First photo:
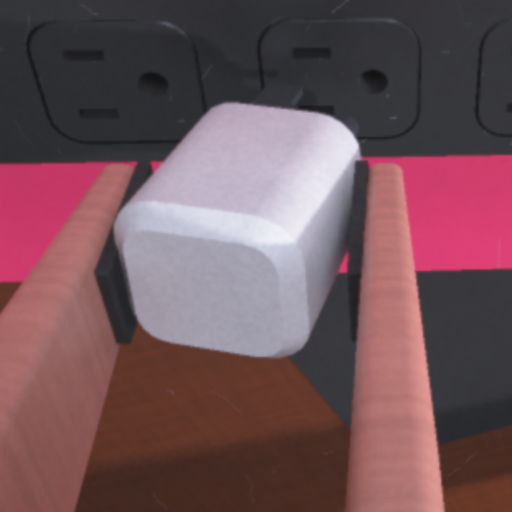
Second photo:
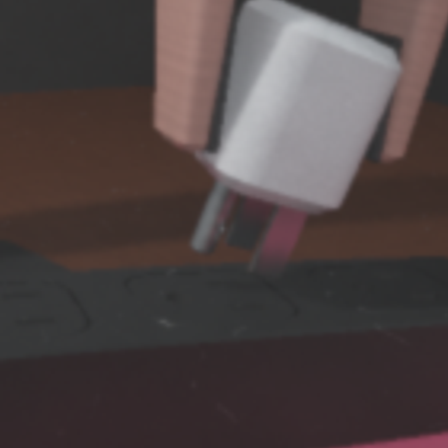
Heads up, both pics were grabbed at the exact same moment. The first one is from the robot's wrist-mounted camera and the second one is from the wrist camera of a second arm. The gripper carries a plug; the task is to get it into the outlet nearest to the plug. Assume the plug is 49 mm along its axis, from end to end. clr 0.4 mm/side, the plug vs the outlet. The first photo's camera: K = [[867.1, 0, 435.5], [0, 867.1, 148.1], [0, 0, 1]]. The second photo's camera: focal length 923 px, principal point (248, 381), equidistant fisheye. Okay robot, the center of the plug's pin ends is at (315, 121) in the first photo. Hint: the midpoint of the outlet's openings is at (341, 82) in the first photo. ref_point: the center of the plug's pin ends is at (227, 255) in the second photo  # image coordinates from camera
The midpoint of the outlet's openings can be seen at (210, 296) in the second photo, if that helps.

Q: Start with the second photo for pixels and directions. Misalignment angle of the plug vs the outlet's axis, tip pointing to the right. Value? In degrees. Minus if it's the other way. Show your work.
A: Tip at (227, 255)
30 mm back along its center line: (288, 113)
If it were straight, that would be at (243, 102)
The difference has a component of 46.1 px to the right
At about 5.46 px/mm, that's 46.1 / 5.46 = 8.4 mm
Its rear end leans asin(8.4 / 30) = 16° that way, so its tip points to the left
Final answer: -16
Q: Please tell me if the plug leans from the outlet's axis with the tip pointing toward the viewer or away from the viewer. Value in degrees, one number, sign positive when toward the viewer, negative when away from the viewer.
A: 0
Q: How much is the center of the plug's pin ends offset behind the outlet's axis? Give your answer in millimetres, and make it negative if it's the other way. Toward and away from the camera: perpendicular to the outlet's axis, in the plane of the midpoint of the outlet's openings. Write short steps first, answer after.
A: The second photo: tip at (227, 255), outlet at (210, 296)
The first photo: tip at (315, 121), outlet at (341, 82)
Let g be the gap along the axis, d the offset away from the second photo's camera, and s the offset to the right in the second photo
s ≈ 2.6 mm
In the second photo it looks 8.0 mm out along the axis: 0.94 g + 0.35 d = 8.0
In the first photo it looks 7.3 mm out along the axis: 0.56 g + 0.78 d - 0.28 s = 7.3
Solving: g = 6.4 mm, d = 5.7 mm
Final answer: 5.7
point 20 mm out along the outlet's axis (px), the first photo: (338, 149)
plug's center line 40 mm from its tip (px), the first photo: (229, 256)
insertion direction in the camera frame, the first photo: [-0.06, -0.62, 0.78]
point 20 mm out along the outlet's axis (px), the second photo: (219, 194)
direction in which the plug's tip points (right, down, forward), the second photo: [-0.38, 0.83, 0.41]
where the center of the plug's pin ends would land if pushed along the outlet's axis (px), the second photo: (224, 287)
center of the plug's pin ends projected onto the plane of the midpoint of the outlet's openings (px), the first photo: (317, 101)
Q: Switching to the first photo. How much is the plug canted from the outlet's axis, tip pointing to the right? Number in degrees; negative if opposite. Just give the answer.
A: 15
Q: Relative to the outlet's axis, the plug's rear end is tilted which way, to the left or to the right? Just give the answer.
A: left
